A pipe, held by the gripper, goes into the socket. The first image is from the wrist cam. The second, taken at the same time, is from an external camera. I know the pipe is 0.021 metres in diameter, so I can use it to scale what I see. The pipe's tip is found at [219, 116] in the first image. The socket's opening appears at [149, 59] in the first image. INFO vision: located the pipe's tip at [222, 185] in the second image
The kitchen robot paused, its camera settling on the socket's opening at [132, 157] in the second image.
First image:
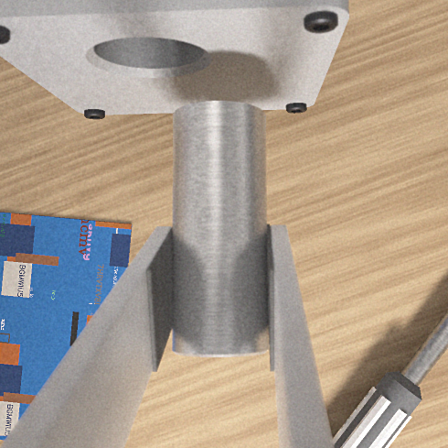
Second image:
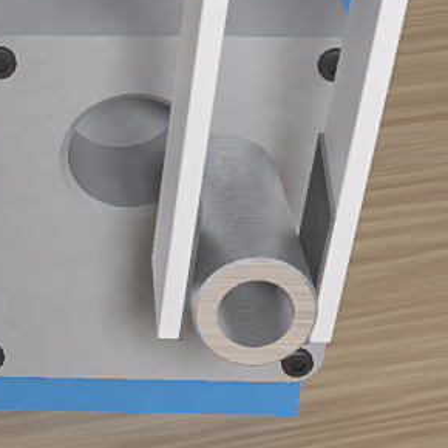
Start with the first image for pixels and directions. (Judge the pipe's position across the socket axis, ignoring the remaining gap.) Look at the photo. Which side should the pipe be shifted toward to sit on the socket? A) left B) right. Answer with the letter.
A
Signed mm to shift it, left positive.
15.5 mm
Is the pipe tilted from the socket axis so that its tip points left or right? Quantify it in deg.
1° right
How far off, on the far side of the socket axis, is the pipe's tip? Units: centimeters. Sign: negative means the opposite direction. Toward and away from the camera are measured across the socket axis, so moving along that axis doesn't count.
-0.38
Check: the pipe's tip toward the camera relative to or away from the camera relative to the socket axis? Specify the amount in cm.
0.38 cm toward
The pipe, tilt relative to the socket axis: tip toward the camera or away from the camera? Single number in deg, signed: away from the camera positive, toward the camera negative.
5
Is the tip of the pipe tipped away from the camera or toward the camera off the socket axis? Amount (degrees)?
5° away
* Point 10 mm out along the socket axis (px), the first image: [150, 103]
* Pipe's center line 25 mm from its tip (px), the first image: [219, 226]
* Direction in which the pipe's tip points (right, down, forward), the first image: [-0.01, -1.00, 0.09]
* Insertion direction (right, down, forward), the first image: [-0.02, -1.00, 0.00]
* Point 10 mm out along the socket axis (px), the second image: [136, 182]
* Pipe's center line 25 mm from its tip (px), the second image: [237, 242]
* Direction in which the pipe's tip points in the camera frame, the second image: [0.10, -0.45, 0.89]
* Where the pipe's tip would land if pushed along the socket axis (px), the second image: [214, 149]
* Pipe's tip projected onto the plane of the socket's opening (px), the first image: [217, 54]
